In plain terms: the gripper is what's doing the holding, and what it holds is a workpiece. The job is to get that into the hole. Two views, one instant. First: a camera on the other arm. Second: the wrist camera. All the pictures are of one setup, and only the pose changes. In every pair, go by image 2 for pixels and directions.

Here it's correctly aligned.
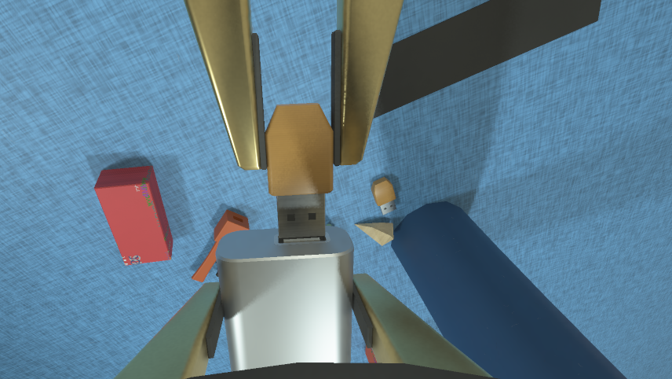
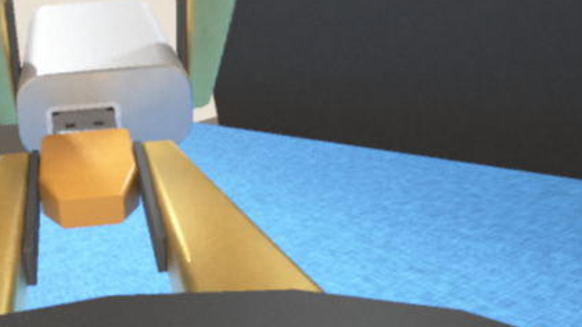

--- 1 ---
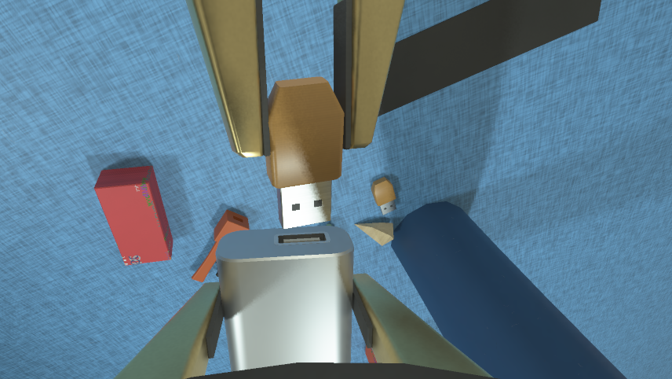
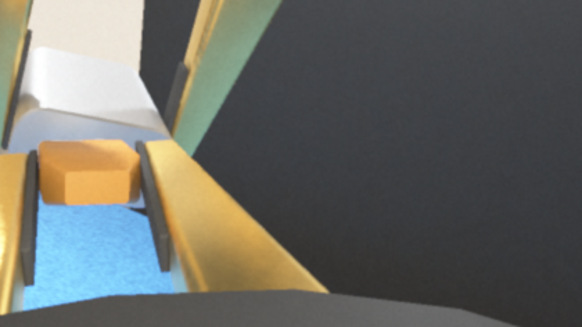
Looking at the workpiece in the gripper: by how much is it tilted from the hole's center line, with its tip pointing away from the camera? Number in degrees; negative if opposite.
11.9

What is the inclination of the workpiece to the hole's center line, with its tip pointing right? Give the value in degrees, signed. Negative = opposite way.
-4.6

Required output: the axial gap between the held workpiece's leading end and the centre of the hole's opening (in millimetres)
7.0

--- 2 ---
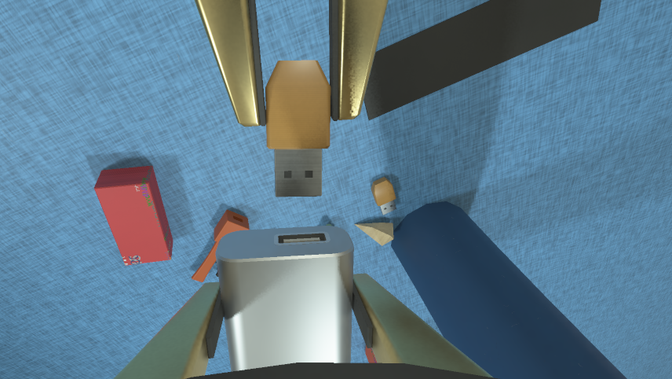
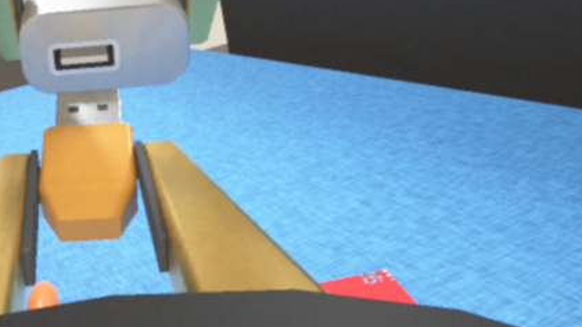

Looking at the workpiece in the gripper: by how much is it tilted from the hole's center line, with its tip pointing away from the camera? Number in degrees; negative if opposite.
-9.5

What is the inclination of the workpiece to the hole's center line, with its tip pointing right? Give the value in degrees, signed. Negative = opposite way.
1.8

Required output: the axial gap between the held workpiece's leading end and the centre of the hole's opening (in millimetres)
10.5
